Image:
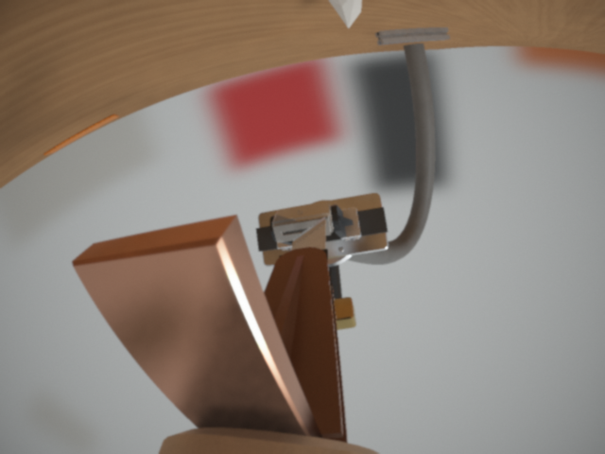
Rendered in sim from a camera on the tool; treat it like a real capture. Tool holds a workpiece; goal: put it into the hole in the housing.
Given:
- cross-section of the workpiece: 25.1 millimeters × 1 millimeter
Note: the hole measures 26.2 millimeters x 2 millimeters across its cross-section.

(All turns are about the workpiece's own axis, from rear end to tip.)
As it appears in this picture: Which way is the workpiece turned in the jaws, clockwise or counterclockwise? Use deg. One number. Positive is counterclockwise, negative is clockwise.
+28
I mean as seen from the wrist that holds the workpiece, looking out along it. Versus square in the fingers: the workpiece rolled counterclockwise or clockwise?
counterclockwise
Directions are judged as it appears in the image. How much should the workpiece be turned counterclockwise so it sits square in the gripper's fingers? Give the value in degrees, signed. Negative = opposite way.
-28
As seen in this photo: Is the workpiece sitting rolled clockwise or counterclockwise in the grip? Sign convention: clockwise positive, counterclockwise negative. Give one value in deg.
-28
